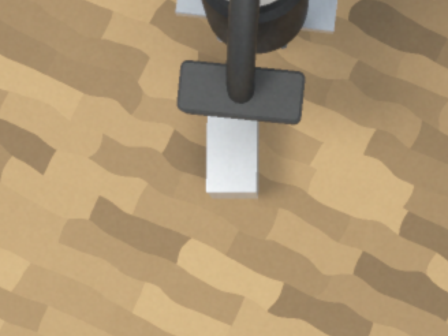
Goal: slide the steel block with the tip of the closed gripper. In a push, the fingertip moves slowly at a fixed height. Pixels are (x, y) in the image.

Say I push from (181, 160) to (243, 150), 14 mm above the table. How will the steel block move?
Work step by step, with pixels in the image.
In the image, it goes mostly right.
The center of mass is at (234, 140).
The push's line passes below the center of mass.
Pushing right, below the center of mass, turns it counterclockwise.
Answer: It slides, and turns counterclockwise by about 20° (seen from above).
